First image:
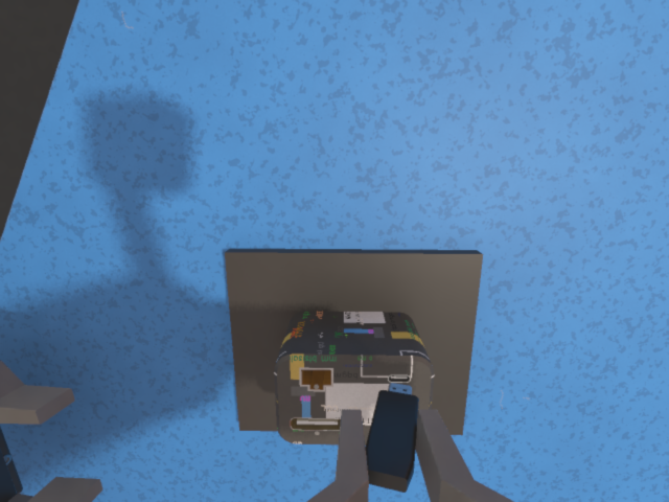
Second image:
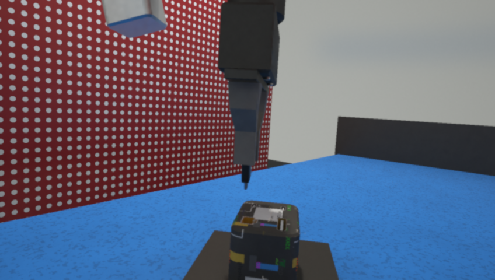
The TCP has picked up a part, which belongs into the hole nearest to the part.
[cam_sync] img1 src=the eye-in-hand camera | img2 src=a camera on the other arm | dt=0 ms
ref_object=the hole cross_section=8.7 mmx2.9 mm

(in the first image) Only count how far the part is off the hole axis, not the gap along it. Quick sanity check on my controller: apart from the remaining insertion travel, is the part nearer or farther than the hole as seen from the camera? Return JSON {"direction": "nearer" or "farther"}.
{"direction": "nearer"}
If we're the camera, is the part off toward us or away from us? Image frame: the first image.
toward us
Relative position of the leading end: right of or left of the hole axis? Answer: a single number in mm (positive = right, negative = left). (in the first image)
-0.3
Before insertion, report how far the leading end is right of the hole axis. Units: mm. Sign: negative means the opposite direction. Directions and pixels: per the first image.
-0.3
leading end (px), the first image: (400, 386)
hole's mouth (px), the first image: (399, 378)
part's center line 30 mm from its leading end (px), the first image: (390, 452)
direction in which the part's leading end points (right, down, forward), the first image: [0.27, -0.25, 0.93]
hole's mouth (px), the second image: (253, 205)
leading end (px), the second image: (246, 187)
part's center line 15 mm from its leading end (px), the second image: (246, 169)
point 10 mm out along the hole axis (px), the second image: (254, 192)
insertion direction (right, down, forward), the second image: [-0.06, 0.99, 0.10]
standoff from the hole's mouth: 14.5 mm
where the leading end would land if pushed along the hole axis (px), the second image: (244, 205)
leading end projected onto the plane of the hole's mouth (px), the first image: (394, 363)
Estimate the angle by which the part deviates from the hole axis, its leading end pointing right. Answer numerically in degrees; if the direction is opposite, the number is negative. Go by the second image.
1
